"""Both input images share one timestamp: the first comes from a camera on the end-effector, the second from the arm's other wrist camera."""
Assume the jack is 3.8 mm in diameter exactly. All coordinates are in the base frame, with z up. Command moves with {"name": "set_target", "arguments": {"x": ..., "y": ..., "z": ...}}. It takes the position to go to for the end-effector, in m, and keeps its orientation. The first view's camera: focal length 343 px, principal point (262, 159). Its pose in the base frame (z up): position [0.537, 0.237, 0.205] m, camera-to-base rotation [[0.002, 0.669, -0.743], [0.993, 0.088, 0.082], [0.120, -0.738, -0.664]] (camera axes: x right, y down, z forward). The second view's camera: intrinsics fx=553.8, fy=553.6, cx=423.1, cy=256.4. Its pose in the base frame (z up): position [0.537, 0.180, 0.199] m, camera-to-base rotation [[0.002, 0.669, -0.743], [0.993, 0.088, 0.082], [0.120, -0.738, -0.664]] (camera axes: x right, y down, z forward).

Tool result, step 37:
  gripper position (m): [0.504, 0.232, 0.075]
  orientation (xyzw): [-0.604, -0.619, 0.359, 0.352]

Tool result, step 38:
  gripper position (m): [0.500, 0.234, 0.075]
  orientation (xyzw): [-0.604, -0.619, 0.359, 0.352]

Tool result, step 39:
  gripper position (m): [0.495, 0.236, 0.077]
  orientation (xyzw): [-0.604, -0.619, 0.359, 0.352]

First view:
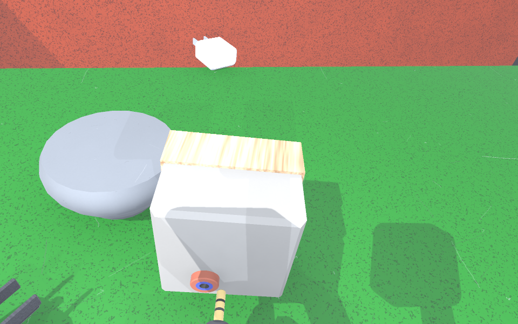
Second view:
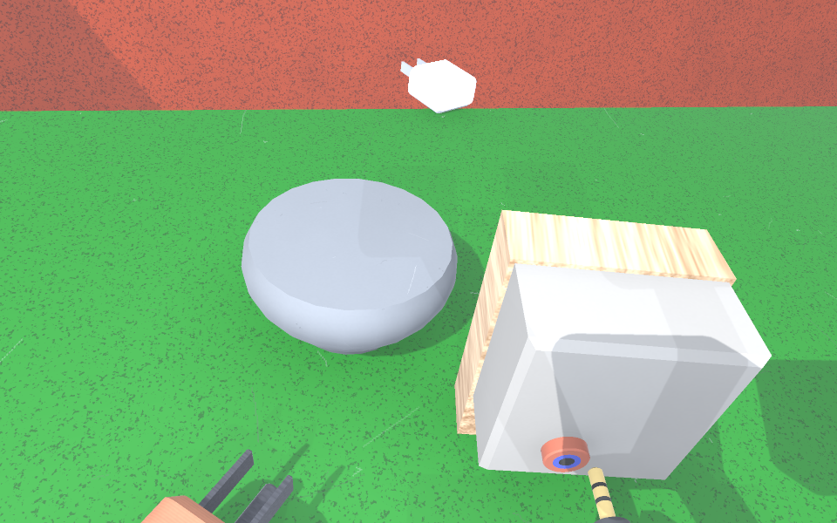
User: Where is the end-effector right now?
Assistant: [0.495, 0.236, 0.077]

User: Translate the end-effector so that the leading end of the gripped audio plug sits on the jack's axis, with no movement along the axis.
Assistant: {"name": "set_target", "arguments": {"x": 0.495, "y": 0.229, "z": 0.078}}

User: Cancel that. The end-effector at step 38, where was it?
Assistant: [0.500, 0.234, 0.075]

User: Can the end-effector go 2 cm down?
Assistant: {"name": "set_target", "arguments": {"x": 0.495, "y": 0.236, "z": 0.057}}
